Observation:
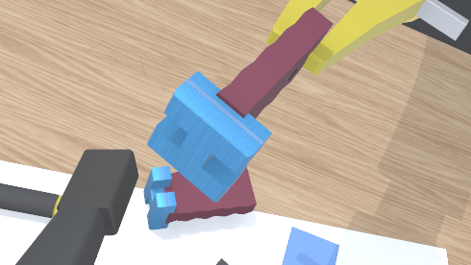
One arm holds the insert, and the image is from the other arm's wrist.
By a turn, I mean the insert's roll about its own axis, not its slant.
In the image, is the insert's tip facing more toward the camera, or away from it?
Toward
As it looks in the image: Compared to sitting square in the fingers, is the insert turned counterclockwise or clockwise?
Clockwise
